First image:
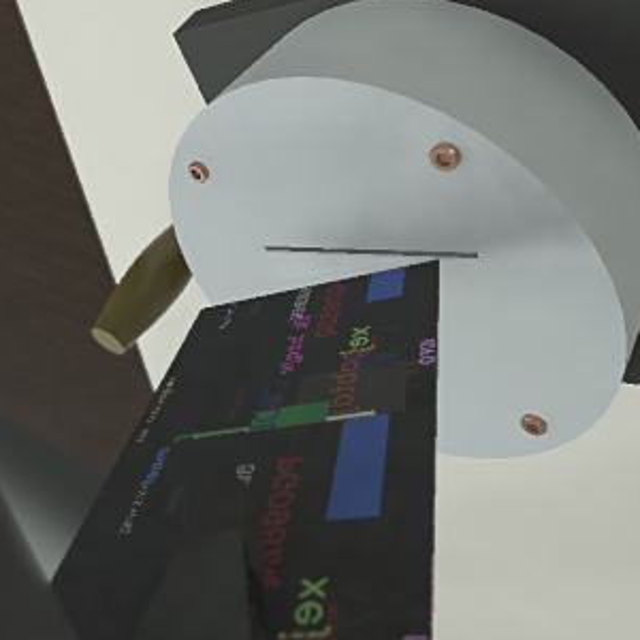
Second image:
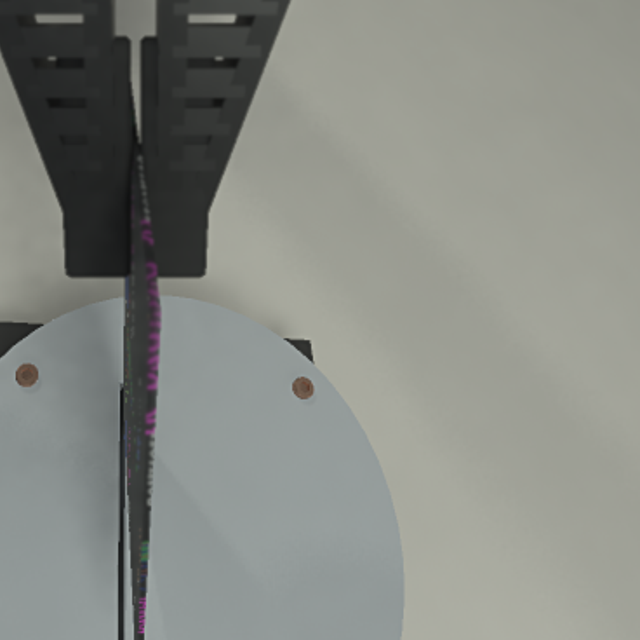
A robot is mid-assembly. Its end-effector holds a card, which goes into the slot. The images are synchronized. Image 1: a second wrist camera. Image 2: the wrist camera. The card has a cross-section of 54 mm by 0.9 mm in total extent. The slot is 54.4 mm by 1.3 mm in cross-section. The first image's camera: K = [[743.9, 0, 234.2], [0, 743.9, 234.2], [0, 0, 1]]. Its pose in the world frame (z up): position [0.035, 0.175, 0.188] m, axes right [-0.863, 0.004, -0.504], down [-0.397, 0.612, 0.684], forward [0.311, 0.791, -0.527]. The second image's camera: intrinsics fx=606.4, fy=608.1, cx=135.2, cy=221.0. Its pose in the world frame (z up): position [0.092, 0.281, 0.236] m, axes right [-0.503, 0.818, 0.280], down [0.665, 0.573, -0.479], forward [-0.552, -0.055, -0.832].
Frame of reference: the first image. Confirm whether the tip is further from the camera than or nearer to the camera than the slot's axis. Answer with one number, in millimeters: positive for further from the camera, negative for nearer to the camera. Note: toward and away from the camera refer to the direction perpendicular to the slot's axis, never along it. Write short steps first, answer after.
Tip at [313, 286], slot at [359, 252]
Gap along the axis ≈ 12.2 mm
Pushed straight in, it lands at [339, 251]
Its miss has a component of 10.5 px further from the camera
Scale that way ≈ 2.88 px/mm
Offset = 10.5 / 2.88 = 3.6 mm
Answer: 3.6
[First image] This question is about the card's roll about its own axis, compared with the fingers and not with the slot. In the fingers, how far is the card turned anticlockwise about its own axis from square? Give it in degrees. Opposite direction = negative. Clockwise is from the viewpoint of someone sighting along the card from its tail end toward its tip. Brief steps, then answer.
Across its tip, its midline runs from [207, 308] to [432, 261]
Square in the fingers, that would run from [205, 303] to [434, 267]
So it's rolled about 3° anticlockwise
Answer: 3
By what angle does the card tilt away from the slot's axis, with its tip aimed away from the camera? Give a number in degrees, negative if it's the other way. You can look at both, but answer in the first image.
24
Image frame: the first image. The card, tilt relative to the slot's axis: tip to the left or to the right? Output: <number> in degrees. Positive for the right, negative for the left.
-10
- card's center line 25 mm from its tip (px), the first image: [292, 352]
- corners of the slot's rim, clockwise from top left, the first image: [267, 247], [471, 254], [473, 259], [269, 251]
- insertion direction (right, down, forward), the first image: [0.55, -0.61, 0.58]
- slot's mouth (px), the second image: [122, 503]
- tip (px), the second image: [131, 525]
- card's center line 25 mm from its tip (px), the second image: [132, 452]
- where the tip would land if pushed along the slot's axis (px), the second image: [121, 529]
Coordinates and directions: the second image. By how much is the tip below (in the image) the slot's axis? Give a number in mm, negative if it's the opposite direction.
5.2
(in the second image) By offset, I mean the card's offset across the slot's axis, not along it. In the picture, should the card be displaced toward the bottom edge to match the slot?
No
